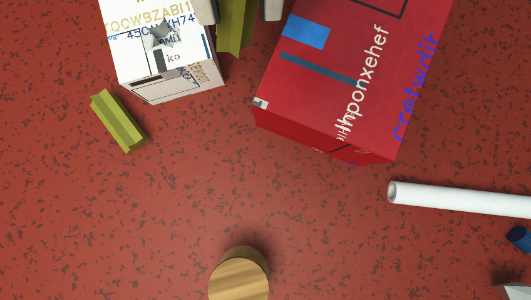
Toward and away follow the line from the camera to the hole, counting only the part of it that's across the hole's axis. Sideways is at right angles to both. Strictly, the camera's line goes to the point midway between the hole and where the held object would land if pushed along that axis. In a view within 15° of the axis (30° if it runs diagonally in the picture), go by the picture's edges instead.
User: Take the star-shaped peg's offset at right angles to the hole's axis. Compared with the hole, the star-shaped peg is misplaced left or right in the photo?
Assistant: Right
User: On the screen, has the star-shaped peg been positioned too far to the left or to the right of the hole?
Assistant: It has been positioned too far to the right.
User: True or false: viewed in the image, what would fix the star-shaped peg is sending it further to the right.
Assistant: False
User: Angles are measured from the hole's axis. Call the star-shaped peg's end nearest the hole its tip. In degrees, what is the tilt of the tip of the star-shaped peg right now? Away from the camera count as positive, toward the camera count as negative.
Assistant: -10°
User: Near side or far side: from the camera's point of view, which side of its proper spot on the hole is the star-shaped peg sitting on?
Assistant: Near side
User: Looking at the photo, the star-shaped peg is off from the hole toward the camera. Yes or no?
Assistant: Yes
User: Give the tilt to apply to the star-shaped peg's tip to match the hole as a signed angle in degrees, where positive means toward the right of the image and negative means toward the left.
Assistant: +16°
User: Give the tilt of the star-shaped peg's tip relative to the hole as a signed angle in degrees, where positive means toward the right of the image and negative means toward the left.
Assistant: -16°
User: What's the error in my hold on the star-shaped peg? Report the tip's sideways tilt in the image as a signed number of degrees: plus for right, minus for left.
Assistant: -16°
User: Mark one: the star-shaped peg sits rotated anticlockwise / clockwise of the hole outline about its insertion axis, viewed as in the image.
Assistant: clockwise
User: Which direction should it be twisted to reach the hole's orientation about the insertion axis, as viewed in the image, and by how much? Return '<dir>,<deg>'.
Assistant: counterclockwise,13
